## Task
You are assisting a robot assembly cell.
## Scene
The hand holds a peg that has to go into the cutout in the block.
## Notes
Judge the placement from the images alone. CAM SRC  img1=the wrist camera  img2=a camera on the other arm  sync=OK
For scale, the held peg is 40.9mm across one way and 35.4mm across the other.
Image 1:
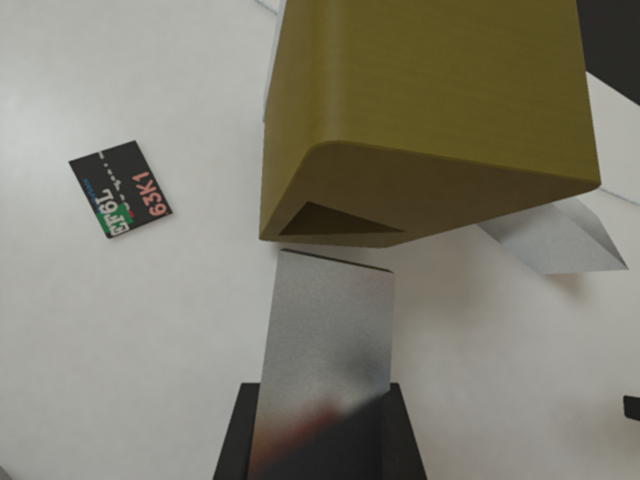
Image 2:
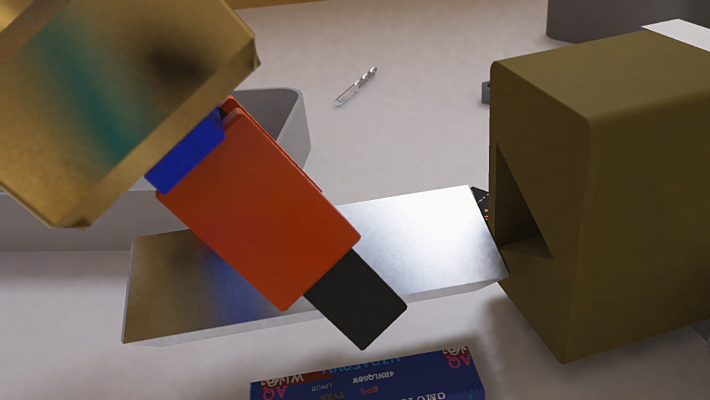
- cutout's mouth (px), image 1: (331, 225)
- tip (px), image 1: (323, 262)
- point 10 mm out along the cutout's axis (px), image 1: (331, 259)
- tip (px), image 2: (486, 249)
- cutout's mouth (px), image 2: (512, 216)
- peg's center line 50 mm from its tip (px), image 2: (342, 274)
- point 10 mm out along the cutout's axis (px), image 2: (485, 223)
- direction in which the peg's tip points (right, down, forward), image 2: [0.98, -0.15, 0.11]
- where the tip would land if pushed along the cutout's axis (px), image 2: (512, 242)
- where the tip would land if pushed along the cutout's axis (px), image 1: (323, 232)

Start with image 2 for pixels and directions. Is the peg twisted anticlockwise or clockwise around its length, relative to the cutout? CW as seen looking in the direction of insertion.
anticlockwise

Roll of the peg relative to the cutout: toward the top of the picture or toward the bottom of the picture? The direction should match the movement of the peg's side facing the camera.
up

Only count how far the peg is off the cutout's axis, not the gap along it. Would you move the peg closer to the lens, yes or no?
Yes

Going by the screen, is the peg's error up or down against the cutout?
The error is down on the screen.

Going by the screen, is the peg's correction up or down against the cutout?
The correction is up on the screen.

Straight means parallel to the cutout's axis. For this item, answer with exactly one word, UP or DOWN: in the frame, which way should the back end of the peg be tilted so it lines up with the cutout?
DOWN

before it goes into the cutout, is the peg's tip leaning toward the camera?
yes

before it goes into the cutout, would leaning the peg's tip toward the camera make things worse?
yes
